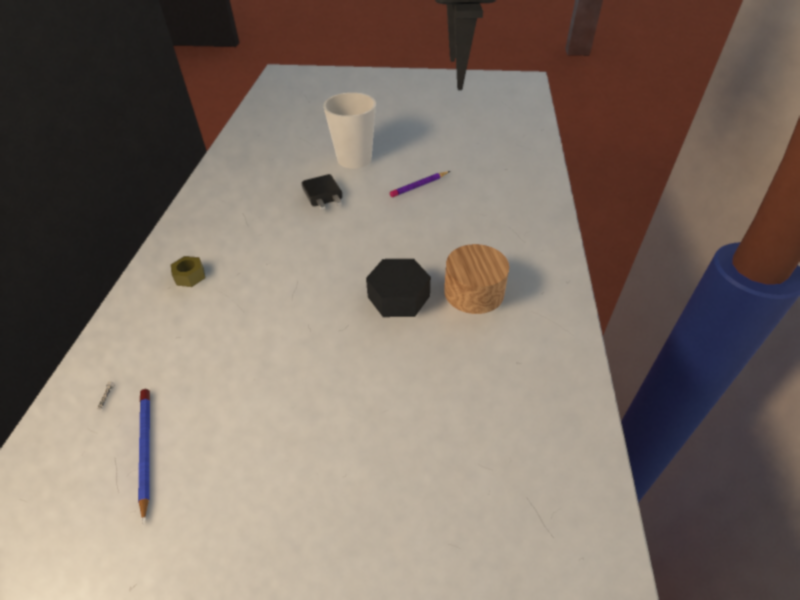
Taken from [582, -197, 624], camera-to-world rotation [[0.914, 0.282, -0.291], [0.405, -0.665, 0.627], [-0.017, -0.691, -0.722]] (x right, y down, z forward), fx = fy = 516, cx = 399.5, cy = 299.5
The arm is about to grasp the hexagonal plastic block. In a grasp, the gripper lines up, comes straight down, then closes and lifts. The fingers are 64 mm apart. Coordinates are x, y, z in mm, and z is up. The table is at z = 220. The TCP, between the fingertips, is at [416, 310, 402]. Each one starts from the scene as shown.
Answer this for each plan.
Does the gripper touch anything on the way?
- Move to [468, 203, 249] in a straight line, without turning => Yes.
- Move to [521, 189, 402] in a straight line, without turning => No.
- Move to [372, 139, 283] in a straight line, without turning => No.
